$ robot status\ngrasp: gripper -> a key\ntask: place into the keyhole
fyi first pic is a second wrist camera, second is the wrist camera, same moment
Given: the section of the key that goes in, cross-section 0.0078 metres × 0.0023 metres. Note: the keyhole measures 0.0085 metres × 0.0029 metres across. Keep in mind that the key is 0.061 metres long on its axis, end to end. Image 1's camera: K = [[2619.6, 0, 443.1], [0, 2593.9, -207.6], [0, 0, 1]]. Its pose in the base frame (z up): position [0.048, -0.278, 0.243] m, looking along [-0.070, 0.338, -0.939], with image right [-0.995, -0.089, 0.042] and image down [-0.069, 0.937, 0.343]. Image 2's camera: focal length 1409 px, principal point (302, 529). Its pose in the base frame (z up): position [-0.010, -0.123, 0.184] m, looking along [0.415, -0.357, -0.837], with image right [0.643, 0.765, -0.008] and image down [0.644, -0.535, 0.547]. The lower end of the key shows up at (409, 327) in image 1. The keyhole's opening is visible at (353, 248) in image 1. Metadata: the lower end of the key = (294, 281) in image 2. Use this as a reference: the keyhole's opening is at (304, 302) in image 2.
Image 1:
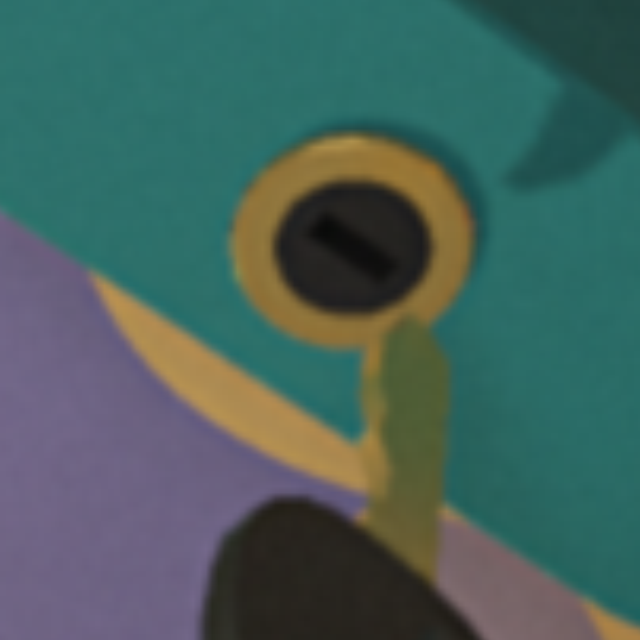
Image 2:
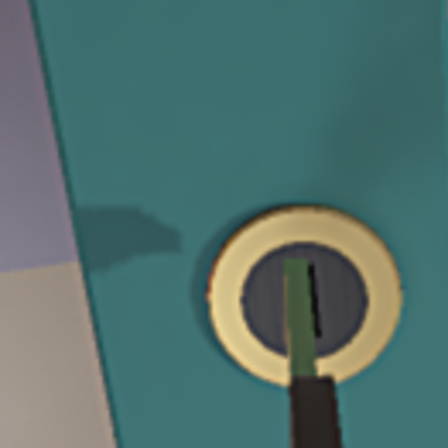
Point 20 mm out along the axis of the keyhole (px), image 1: (355, 375)
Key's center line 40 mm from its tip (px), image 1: (380, 626)
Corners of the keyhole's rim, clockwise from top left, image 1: (325, 210), (402, 263), (380, 286), (304, 233)
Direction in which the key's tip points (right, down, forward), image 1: [0.04, -0.33, 0.94]
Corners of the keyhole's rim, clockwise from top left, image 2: (286, 266), (314, 263), (321, 337), (294, 339)
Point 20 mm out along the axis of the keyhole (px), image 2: (302, 389)
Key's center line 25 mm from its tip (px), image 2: (305, 415)
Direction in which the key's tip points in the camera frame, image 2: [-0.04, -0.60, 0.80]
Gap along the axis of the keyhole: 7.5 mm
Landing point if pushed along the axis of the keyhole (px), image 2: (295, 252)
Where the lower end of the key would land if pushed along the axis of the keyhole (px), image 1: (407, 281)

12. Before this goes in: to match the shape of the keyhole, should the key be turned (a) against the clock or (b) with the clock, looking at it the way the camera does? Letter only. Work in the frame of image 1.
a

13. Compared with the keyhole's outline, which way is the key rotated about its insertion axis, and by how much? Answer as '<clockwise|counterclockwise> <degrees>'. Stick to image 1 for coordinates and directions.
clockwise 5

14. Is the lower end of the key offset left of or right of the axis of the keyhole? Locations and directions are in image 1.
Right

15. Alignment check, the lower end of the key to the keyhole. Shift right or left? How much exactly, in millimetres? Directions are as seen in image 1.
Left, 4.6 mm

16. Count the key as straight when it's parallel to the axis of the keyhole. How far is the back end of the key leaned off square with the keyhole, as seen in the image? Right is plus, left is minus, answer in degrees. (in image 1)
-5°

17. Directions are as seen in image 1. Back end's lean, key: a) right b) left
b

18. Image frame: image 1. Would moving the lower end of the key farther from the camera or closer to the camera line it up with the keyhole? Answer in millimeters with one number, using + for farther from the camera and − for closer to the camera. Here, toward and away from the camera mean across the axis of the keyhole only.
-3.5

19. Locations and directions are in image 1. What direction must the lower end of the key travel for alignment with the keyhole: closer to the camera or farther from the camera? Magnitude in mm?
Closer, 3.5 mm

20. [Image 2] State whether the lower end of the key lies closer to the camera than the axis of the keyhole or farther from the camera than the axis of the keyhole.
Closer

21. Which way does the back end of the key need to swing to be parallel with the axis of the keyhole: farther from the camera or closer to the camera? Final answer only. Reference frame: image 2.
Closer

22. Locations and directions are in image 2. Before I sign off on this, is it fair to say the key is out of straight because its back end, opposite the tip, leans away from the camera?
Yes
